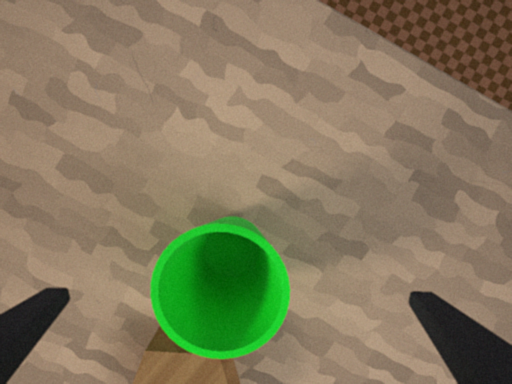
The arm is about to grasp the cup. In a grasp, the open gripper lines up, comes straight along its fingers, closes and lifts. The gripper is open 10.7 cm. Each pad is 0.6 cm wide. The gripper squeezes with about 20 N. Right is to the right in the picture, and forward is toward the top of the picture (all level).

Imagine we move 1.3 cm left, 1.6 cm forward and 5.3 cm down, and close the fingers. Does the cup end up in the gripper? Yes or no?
No

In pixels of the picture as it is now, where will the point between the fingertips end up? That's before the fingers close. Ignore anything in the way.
[218, 215]

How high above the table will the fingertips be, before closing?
5.5 cm

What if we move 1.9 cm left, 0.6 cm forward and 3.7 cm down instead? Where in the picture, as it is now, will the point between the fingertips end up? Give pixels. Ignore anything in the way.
[198, 246]

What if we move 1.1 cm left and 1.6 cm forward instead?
[203, 247]

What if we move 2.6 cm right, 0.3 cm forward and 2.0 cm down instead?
[310, 264]
